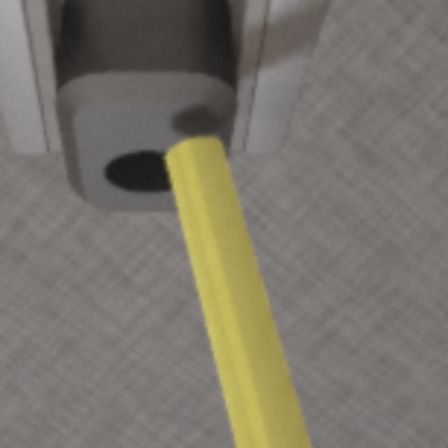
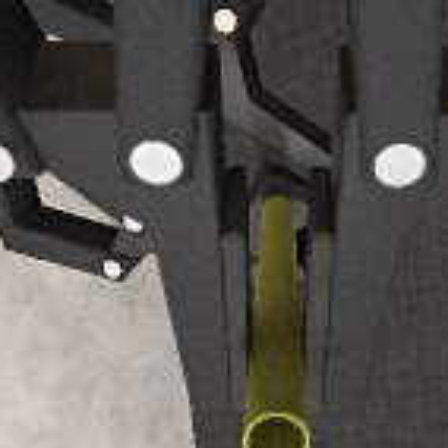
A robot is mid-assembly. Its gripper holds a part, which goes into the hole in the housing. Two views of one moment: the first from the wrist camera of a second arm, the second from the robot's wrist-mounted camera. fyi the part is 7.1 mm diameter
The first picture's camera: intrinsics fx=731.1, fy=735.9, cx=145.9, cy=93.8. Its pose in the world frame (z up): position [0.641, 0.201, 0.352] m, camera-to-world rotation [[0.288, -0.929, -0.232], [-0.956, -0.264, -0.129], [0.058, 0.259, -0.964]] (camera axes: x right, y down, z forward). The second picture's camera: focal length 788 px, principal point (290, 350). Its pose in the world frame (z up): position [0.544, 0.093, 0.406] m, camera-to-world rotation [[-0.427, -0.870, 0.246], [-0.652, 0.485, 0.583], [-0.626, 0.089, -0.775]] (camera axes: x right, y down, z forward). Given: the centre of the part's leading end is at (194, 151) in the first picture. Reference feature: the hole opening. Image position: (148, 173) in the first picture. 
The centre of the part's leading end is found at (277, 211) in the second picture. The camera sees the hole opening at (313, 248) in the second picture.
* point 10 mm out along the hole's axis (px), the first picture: (148, 241)
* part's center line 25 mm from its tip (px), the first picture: (251, 362)
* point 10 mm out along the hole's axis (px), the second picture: (309, 268)
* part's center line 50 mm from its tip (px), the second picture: (277, 285)
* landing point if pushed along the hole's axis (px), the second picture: (279, 205)
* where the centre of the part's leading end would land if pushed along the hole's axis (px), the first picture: (193, 126)
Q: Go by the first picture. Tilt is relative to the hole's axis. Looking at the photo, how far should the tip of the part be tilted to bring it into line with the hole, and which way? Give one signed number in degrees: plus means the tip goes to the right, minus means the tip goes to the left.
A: 11.5°
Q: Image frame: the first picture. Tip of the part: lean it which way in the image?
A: Right
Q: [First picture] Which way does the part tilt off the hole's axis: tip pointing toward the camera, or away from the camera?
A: toward
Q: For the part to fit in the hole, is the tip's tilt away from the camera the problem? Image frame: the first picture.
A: No
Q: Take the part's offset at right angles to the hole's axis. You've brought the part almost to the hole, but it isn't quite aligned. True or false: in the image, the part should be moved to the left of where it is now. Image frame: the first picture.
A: True
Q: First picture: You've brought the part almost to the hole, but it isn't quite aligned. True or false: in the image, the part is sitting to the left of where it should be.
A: False
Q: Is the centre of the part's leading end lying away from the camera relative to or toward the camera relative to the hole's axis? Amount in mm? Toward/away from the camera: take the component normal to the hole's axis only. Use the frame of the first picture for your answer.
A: toward, 11.7 mm
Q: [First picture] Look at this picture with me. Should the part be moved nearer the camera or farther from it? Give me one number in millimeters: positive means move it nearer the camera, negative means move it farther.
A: -11.7 mm
